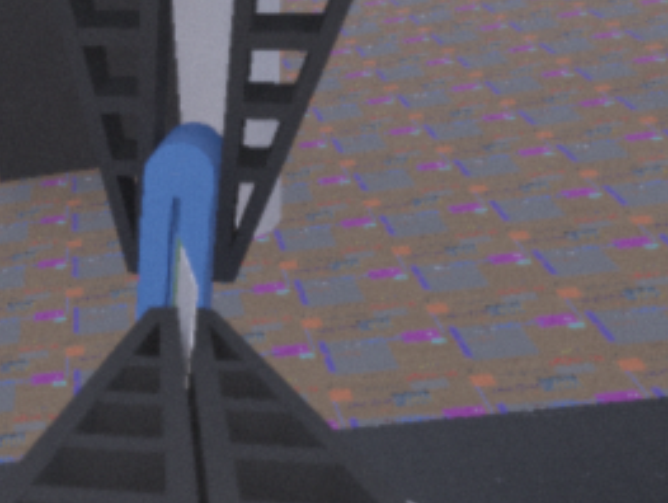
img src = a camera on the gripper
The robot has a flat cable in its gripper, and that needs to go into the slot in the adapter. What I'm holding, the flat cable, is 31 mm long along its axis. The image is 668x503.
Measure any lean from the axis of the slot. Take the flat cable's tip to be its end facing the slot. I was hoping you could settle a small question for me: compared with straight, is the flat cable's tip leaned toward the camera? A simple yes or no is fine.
No
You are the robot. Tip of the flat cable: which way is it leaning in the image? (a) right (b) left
b
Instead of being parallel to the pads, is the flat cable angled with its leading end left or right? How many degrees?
3° left
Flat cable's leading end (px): [170, 309]
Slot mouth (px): [170, 273]
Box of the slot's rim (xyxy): [161, 198, 179, 342]
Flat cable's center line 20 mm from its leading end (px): [181, 352]
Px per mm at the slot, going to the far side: 5.3
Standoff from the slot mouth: 13 mm
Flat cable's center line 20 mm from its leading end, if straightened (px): [149, 358]
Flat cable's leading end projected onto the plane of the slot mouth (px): [181, 283]
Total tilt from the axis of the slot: 14°
